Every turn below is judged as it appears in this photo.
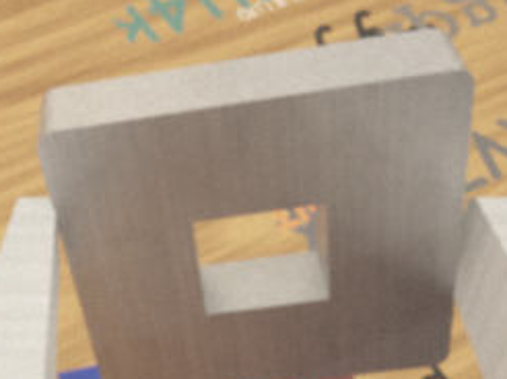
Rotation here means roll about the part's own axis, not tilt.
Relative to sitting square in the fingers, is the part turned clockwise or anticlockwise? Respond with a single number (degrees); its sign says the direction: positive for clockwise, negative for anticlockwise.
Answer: -10
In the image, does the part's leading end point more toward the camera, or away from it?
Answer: away
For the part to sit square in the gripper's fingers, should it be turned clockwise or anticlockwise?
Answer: clockwise
